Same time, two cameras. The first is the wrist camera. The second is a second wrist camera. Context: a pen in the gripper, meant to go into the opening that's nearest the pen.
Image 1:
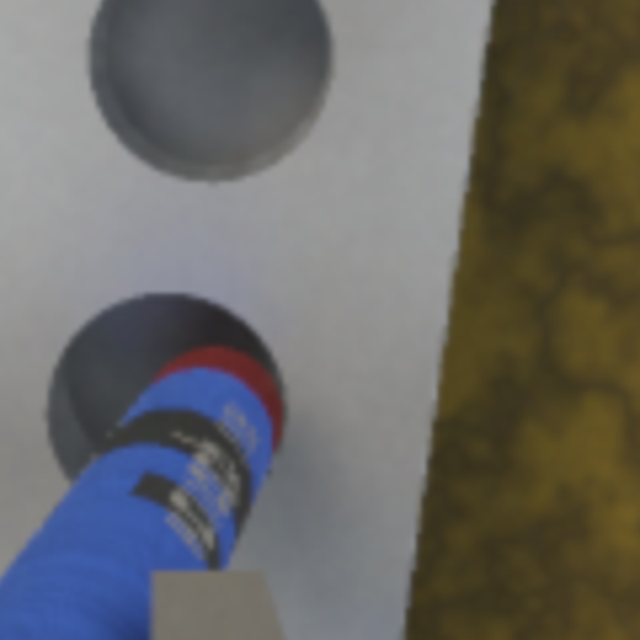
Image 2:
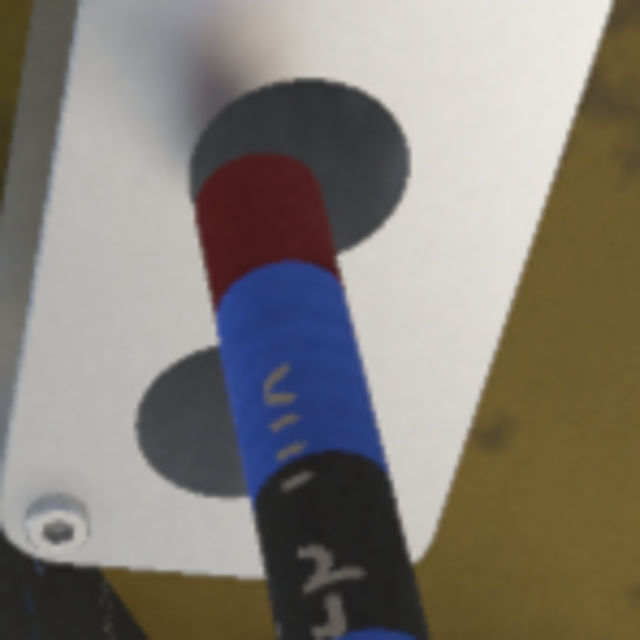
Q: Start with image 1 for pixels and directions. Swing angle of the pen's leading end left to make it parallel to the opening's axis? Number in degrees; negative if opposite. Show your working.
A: Leading end at (215, 415)
50 mm back along its center line: (149, 527)
If it were straight, that would be at (200, 522)
The difference has a component of 50.9 px left
At about 17.53 px/mm, that's 50.9 / 17.53 = 2.9 mm
Its back end leans asin(2.9 / 50) = 3° that way, so its leading end points right
Answer: 3

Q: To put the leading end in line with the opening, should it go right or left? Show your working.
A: Leading end at (215, 415), opening at (166, 413)
Gap along the axis ≈ 2.8 mm
Pushed straight in, it lands at (215, 410)
Its miss has a component of 49.1 px right
Scale that way ≈ 13.91 px/mm
Offset = 49.1 / 13.91 = 3.5 mm
Answer: left

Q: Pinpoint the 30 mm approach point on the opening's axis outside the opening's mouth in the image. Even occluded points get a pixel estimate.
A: (152, 470)

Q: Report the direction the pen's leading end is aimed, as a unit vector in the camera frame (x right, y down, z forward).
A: [0.09, -0.22, 0.97]

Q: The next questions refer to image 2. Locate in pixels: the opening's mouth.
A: (299, 174)

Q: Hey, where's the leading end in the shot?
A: (256, 198)

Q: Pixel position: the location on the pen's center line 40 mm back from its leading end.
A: (336, 560)

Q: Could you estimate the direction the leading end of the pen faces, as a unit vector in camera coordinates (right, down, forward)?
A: [-0.09, -0.78, 0.62]

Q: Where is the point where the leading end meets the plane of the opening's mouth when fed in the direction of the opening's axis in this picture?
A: (253, 176)

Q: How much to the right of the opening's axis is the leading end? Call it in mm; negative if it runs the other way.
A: -3.5

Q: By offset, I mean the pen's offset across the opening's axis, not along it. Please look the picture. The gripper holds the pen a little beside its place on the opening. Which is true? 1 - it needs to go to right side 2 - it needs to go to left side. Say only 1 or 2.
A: 1

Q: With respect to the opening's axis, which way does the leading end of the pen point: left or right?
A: left

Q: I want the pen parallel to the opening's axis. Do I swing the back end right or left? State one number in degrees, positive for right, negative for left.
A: -3
